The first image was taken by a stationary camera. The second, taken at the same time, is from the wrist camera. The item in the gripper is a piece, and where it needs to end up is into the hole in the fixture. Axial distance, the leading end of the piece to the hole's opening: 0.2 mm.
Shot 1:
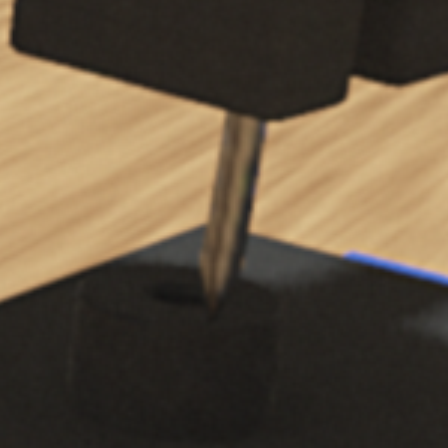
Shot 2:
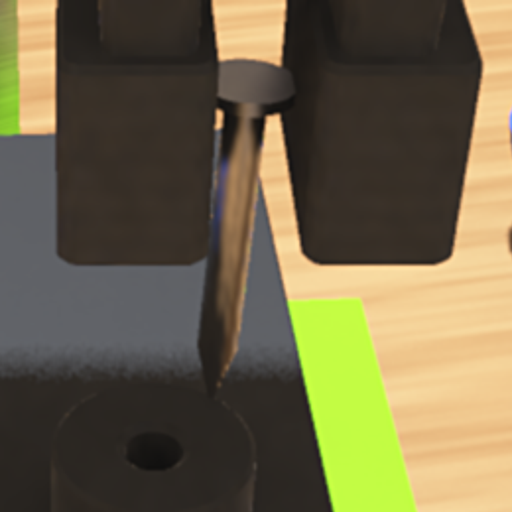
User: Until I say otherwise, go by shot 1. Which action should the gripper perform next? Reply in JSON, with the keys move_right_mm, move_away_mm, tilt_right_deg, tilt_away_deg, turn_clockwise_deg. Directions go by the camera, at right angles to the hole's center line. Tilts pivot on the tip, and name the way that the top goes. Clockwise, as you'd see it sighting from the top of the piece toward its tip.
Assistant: {"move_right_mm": -2.4, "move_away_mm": 6.8, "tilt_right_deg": -3, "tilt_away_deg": 5, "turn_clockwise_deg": 0}
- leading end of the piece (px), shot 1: [211, 323]
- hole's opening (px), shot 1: [181, 294]
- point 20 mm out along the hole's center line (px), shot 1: [212, 31]
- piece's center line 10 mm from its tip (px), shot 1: [233, 194]
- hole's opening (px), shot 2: [153, 445]
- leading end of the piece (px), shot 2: [211, 396]
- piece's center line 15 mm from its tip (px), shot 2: [231, 226]
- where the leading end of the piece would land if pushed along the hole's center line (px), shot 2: [210, 398]
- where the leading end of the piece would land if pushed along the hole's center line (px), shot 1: [211, 325]
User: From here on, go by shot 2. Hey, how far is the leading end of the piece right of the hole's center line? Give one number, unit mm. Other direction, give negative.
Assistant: 4
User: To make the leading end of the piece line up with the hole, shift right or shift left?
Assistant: left
